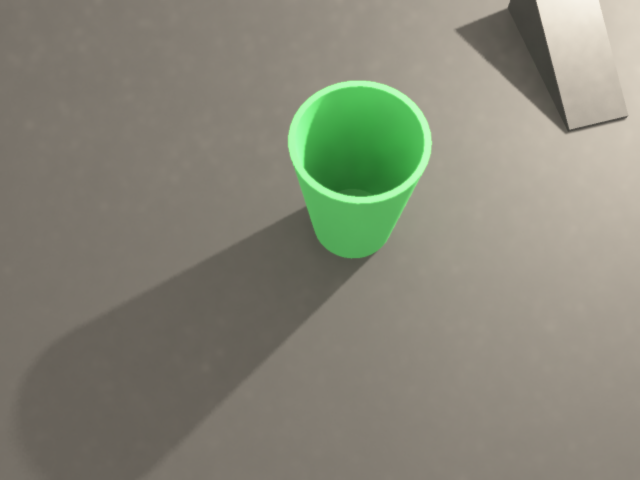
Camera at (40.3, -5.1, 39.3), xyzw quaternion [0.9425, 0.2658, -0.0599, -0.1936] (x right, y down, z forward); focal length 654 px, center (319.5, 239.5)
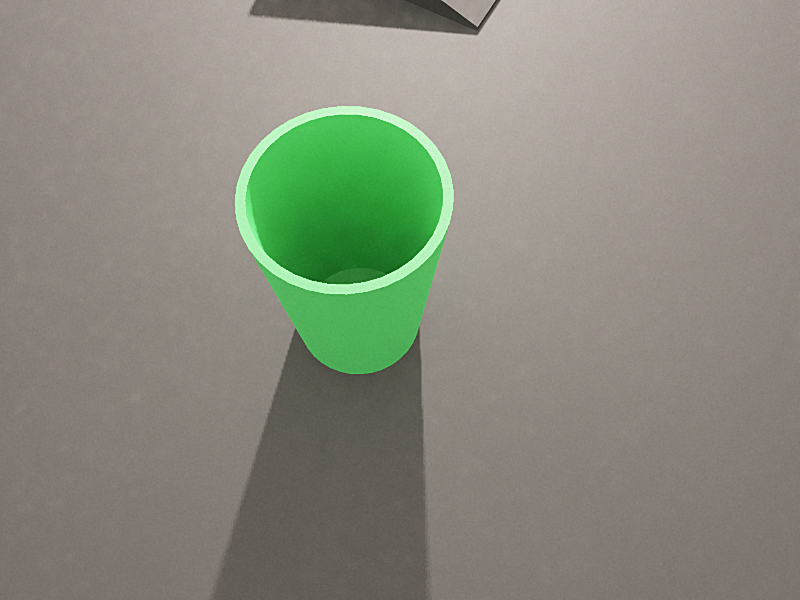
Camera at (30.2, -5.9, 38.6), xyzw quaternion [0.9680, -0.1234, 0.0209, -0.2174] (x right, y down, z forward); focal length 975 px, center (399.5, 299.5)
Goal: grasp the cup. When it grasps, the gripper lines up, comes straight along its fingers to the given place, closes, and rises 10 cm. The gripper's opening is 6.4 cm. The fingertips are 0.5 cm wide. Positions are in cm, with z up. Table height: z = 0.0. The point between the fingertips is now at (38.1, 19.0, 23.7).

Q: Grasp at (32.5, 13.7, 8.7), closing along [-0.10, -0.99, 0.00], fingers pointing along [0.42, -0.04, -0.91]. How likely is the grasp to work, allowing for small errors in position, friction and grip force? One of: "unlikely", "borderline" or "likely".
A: likely
